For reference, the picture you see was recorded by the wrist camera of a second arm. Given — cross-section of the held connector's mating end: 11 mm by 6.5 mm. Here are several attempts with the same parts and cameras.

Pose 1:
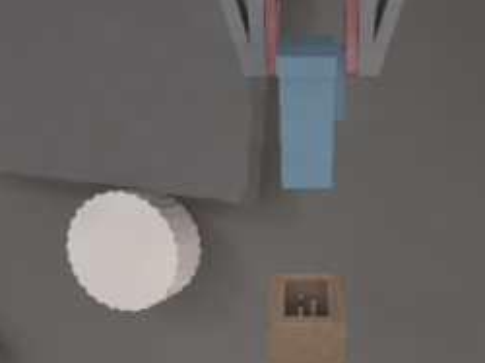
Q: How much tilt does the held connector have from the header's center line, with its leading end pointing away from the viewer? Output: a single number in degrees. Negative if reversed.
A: 0

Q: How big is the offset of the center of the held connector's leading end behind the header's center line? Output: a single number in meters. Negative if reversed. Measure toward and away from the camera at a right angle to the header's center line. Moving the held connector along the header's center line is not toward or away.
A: 0.0000

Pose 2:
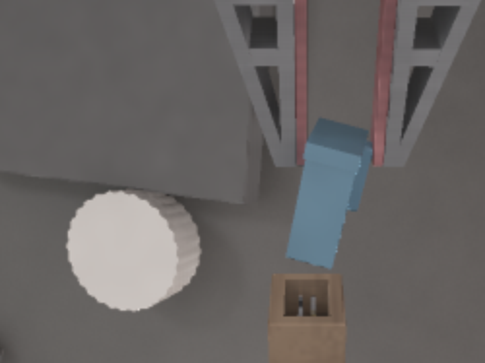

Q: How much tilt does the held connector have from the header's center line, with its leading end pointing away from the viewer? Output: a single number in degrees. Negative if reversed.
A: -1

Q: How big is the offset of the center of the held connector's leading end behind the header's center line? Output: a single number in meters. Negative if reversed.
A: -0.0023

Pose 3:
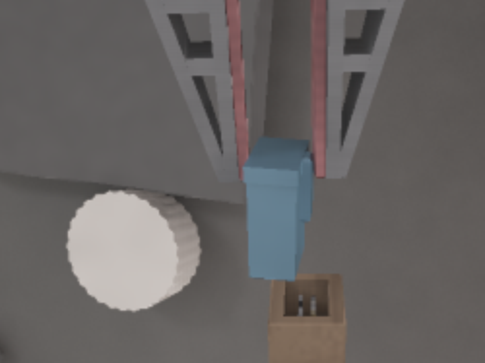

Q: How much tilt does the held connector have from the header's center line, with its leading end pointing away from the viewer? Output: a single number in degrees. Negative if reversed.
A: 0

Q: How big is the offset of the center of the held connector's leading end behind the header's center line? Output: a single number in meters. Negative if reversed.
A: -0.0014

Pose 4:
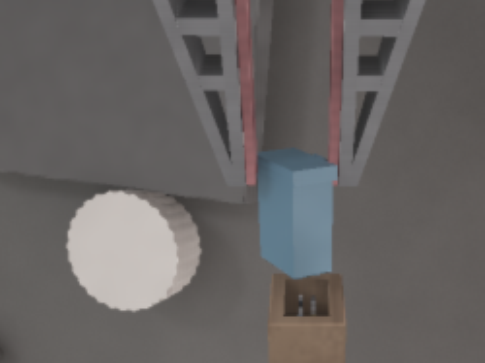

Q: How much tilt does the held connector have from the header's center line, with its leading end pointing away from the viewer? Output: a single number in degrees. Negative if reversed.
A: -5

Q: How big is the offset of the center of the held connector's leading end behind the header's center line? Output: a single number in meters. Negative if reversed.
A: 0.0040

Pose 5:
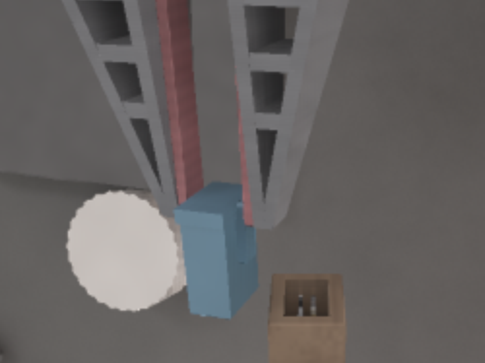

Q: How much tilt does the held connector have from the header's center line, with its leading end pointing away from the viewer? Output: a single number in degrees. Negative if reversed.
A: -3

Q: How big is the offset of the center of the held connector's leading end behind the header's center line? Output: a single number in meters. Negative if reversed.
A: -0.0013

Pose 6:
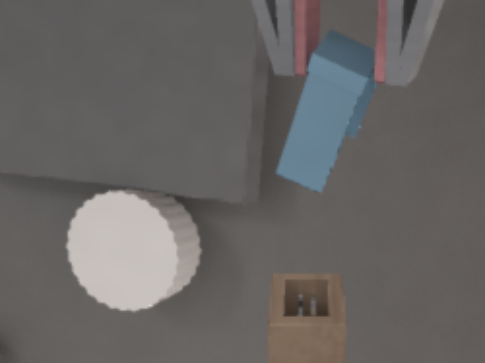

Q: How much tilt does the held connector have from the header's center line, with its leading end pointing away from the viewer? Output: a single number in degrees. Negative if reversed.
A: 6

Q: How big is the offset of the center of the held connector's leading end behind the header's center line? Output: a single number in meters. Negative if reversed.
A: 0.0016

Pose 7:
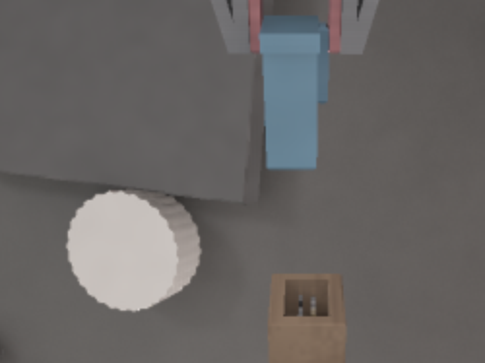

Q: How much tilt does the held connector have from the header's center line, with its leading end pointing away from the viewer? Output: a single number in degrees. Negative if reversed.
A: 0

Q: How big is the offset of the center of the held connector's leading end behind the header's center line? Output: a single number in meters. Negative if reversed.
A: 0.0017

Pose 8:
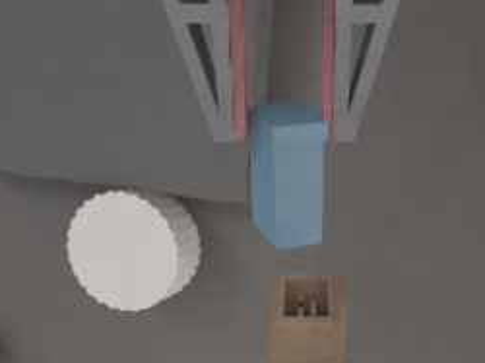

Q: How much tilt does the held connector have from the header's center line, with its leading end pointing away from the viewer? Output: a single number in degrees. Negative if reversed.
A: -3

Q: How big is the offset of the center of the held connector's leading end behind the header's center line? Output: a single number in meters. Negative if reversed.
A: -0.0025
